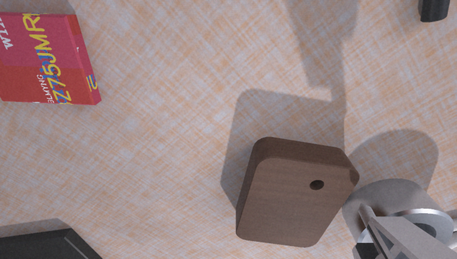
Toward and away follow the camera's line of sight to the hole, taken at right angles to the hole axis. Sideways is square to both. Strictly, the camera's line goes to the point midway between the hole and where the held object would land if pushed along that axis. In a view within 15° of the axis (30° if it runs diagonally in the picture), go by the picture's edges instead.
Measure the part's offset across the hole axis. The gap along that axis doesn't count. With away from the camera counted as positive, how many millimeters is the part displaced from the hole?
14.5 mm
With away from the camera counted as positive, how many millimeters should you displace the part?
-14.5 mm
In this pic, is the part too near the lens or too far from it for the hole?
Too far
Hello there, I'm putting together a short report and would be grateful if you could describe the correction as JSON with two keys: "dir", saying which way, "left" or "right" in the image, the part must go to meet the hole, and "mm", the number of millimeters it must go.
{"dir": "left", "mm": 11.5}
